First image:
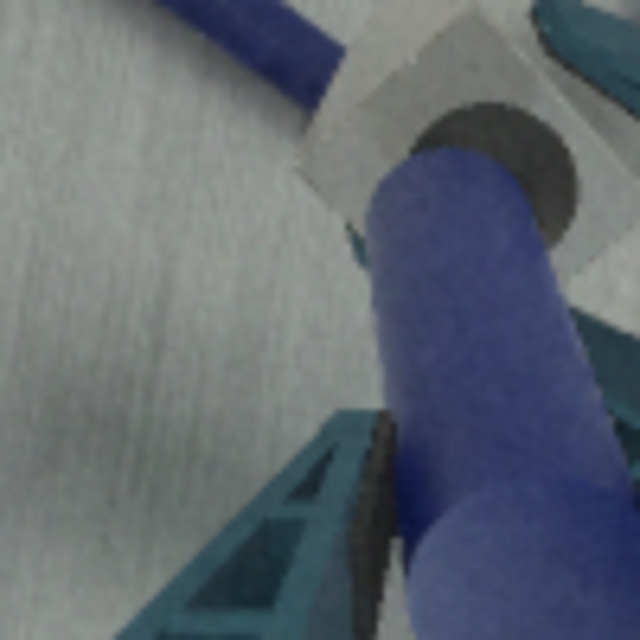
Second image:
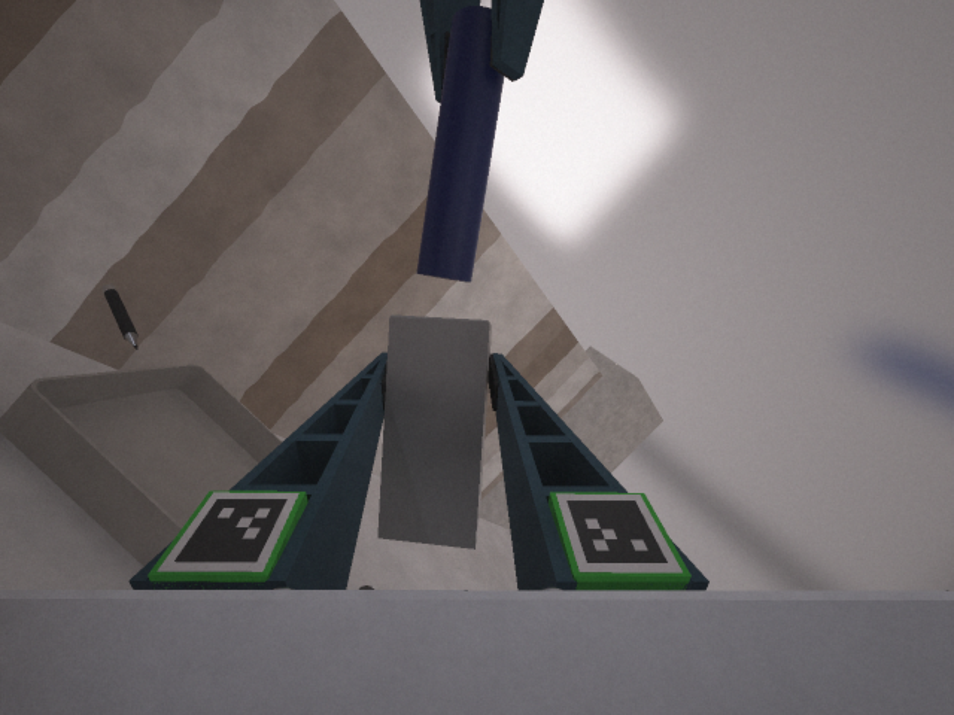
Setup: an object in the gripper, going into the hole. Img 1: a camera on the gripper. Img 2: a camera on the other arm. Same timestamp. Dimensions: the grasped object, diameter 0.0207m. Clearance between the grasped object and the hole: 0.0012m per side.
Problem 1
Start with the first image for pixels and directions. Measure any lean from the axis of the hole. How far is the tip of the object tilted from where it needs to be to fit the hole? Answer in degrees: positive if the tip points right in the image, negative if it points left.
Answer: -8°
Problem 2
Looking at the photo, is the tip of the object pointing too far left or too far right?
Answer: It's pointing too far left.
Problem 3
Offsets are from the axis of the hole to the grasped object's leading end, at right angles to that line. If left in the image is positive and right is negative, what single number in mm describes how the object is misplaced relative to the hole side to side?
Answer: +4.3 mm
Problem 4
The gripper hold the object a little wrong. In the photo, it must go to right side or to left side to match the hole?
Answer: Right side
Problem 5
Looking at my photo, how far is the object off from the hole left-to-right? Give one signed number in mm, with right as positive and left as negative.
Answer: -4.3 mm
